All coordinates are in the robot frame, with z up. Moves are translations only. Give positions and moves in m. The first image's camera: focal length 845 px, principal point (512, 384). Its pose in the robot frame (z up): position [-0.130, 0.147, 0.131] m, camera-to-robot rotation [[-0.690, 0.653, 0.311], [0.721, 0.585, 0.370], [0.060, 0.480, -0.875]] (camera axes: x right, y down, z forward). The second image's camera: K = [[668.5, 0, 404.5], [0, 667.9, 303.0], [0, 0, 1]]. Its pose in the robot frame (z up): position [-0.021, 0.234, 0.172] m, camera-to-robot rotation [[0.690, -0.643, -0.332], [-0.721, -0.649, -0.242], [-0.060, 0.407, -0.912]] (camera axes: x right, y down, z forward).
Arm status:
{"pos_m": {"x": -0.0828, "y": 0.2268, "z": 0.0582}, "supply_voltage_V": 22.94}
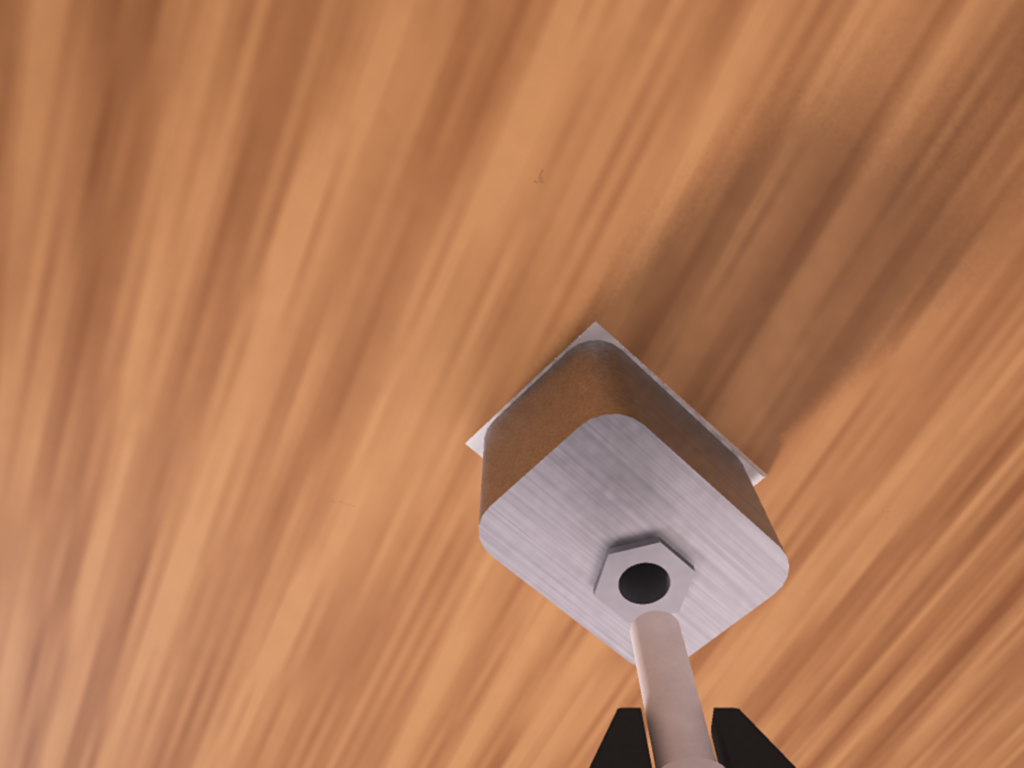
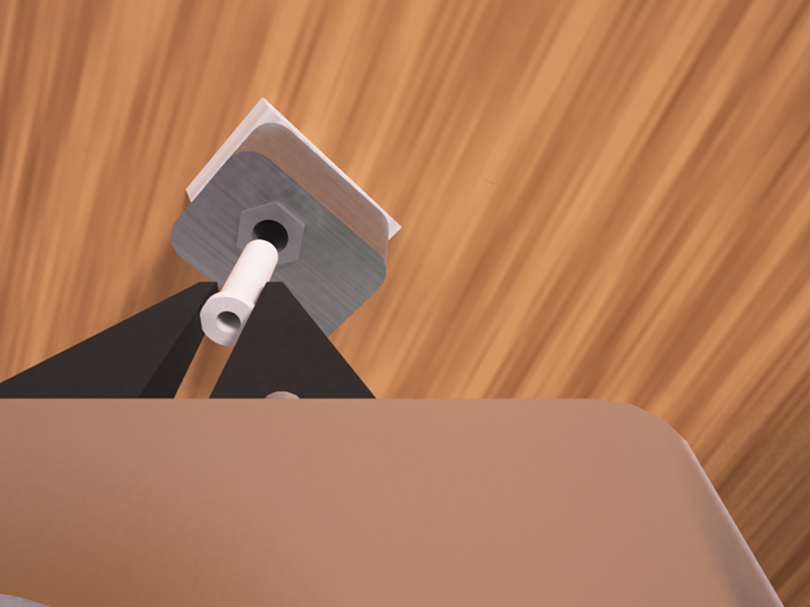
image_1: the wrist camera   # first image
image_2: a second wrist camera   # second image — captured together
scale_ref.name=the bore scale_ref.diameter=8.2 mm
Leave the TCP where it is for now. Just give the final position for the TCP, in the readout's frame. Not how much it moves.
{"x": -0.0828, "y": 0.2268, "z": 0.0582}
